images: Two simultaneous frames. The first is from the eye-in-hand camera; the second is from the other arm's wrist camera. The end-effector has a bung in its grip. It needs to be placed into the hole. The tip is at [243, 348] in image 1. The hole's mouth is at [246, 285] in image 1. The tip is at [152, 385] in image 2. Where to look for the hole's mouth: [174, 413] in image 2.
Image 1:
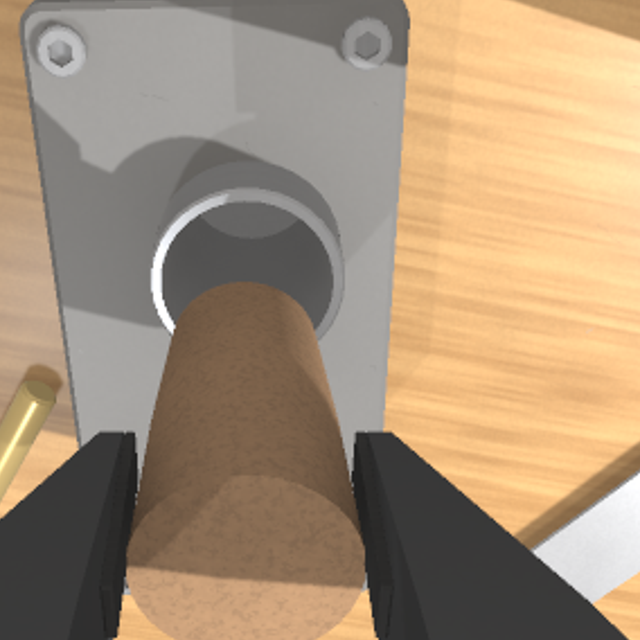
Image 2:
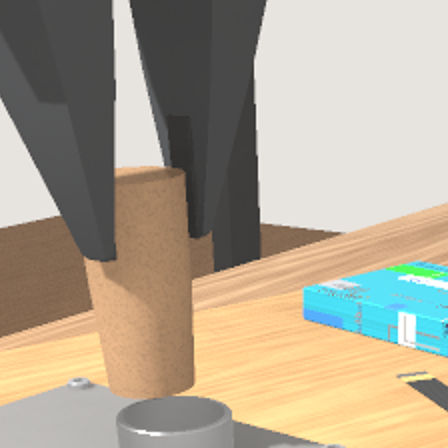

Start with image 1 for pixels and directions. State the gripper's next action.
Shift the bung 6.8 mm toward the viewer. Then push it straight in.
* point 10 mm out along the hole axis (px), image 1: [245, 318]
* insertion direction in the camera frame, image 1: [0.02, -0.58, 0.82]
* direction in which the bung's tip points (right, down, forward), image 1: [0.00, -0.59, 0.81]
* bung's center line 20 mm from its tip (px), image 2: [142, 296]
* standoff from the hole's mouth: 5.2 mm
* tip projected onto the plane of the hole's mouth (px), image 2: [154, 407]
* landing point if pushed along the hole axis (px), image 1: [244, 330]
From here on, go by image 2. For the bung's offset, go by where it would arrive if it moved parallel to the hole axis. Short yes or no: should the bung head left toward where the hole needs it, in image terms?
No
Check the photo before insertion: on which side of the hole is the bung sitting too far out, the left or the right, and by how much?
The left, 4.3 mm
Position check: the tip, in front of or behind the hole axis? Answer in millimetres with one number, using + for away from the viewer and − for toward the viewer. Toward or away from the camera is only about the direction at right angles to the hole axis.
5.3
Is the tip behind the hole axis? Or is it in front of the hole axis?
behind
